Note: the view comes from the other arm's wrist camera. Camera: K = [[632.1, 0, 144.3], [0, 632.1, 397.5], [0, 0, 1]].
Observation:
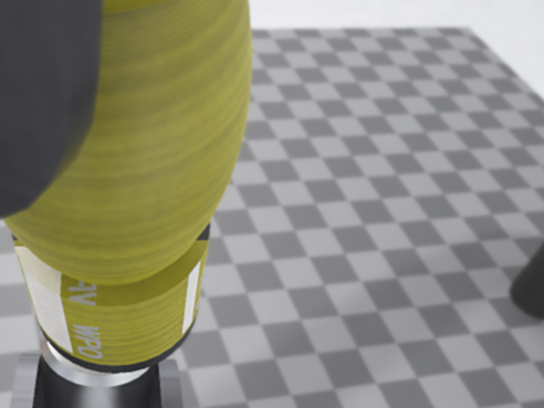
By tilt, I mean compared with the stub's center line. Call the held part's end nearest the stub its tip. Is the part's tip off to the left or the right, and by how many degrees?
The right, 4°
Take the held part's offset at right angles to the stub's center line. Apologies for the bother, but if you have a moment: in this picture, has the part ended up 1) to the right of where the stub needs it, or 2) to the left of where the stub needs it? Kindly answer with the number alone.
1
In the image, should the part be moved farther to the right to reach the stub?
No
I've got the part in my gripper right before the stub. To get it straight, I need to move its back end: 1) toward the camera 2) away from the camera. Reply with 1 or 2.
2
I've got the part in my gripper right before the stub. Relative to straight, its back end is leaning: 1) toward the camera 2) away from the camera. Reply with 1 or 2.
1
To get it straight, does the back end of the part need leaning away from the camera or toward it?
Away from the camera
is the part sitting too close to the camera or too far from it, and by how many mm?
too close to the camera, 1 mm
